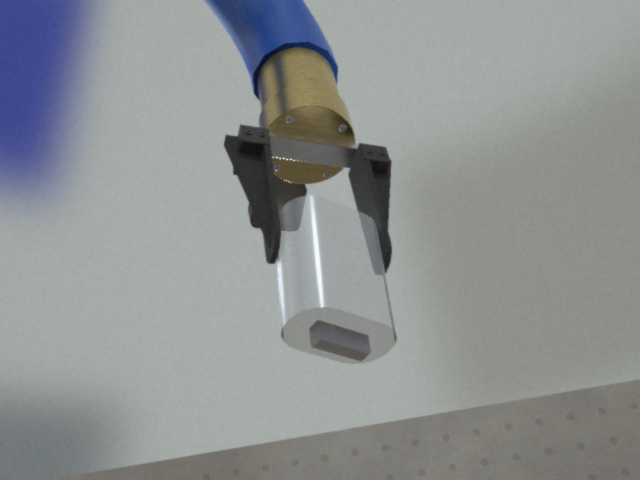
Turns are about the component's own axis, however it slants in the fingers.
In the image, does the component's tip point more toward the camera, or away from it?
Toward
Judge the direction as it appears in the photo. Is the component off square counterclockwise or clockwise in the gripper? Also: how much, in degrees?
Clockwise, 16.5°
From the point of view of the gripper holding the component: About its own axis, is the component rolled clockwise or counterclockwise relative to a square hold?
Counterclockwise
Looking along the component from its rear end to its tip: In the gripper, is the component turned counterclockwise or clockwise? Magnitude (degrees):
Counterclockwise, 16.5°
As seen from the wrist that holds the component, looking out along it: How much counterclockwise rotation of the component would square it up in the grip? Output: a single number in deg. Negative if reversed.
-16.5
